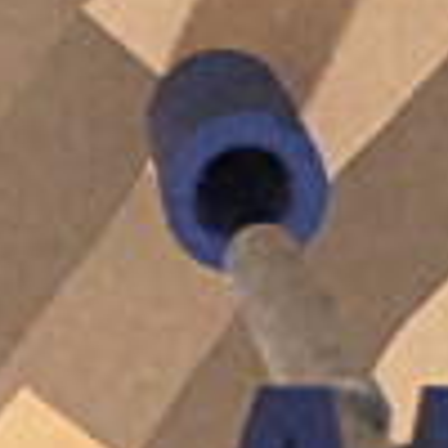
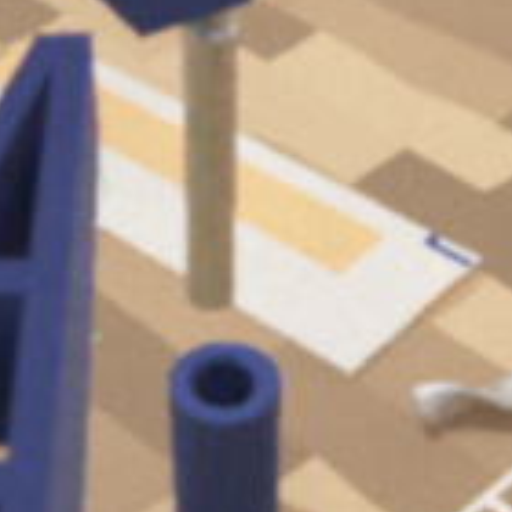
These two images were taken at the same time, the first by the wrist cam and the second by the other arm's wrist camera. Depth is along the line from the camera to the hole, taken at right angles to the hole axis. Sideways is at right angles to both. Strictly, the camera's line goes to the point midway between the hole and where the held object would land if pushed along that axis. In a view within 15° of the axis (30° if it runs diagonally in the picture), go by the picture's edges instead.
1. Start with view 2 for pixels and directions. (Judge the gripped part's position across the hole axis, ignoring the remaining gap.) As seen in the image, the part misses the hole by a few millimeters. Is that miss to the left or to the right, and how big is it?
To the left, 1.3 mm
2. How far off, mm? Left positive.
1.3 mm
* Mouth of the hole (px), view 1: (245, 194)
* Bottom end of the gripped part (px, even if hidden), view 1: (261, 258)
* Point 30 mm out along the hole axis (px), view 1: (292, 322)
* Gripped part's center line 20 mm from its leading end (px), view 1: (306, 346)
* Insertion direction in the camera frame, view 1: [0.00, -0.42, 0.91]
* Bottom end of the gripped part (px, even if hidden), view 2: (210, 296)
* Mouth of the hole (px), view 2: (224, 380)
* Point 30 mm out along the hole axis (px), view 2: (220, 158)
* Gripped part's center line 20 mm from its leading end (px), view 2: (210, 145)
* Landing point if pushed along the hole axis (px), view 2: (212, 379)
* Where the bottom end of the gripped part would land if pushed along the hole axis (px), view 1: (244, 211)
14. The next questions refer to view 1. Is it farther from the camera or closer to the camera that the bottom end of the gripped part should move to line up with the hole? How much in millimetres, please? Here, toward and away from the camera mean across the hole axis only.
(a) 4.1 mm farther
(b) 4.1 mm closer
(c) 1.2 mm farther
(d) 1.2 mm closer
d
